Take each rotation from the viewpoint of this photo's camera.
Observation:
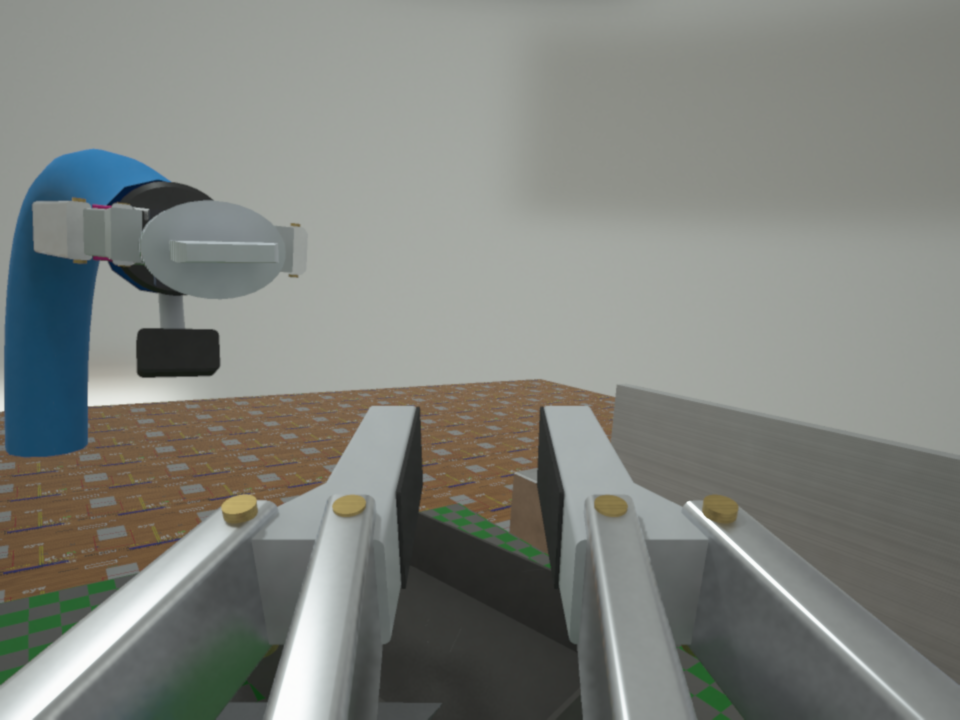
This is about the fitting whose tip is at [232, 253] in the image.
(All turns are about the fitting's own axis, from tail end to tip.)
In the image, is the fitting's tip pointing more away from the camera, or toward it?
toward
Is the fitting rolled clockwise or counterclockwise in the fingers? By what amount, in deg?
counterclockwise, 4°
